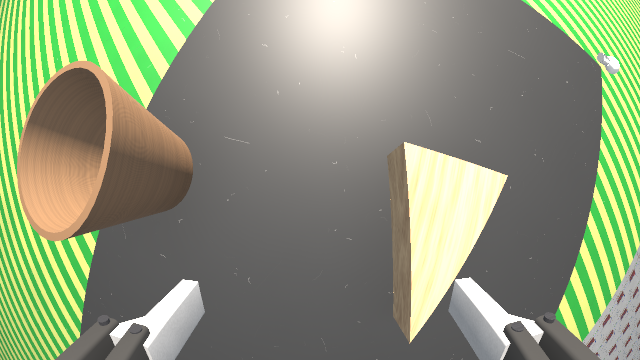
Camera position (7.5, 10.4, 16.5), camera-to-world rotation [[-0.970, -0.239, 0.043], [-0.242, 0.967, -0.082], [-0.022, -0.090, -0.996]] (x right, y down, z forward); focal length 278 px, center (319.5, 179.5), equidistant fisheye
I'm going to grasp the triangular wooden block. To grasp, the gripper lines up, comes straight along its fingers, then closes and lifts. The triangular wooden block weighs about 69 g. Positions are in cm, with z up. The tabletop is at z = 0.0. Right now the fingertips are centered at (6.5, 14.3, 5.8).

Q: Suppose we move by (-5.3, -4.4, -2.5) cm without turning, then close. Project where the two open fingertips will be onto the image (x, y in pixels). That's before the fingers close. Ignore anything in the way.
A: (344, 227) and (525, 217)

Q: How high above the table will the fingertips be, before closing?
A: 3.2 cm

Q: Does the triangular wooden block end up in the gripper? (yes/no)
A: yes

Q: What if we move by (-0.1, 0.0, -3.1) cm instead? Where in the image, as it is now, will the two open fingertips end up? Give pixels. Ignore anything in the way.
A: (226, 280) and (428, 278)

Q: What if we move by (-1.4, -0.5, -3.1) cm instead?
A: (252, 279) and (452, 273)
